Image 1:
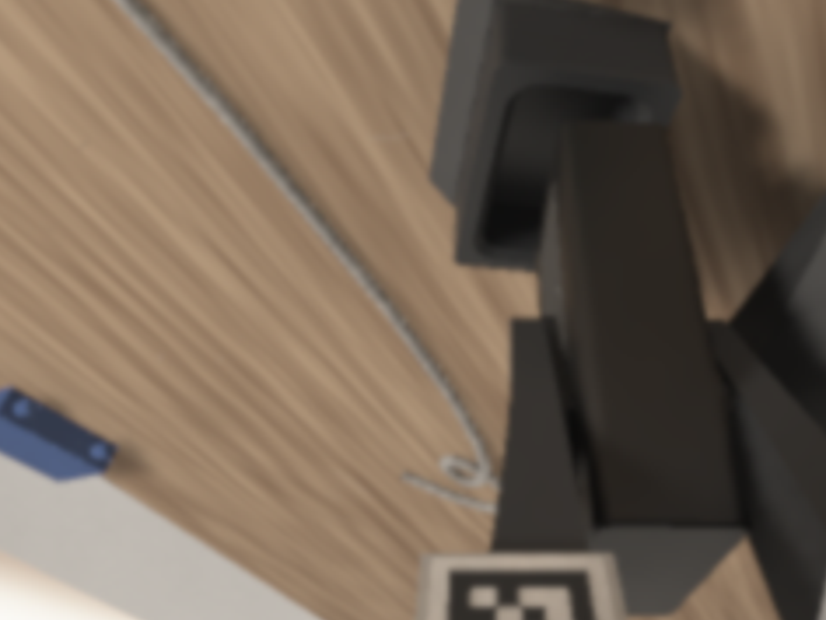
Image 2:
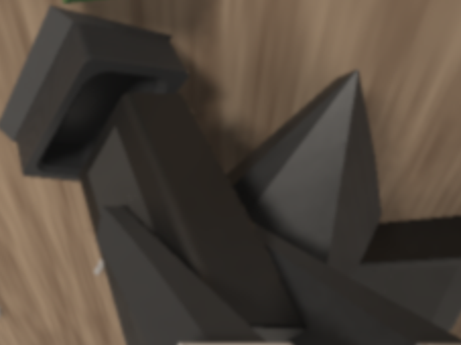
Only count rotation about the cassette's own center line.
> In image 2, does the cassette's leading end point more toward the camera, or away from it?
Away
